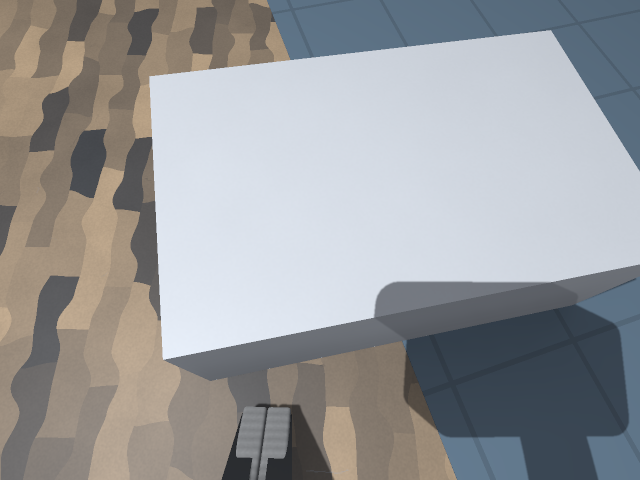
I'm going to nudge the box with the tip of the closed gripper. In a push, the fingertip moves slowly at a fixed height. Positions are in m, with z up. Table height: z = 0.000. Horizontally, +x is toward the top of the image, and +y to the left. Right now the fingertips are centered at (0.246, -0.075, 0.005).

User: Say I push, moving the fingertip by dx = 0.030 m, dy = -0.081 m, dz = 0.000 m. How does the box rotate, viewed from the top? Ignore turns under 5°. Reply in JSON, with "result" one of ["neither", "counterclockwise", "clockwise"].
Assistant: {"result": "neither"}
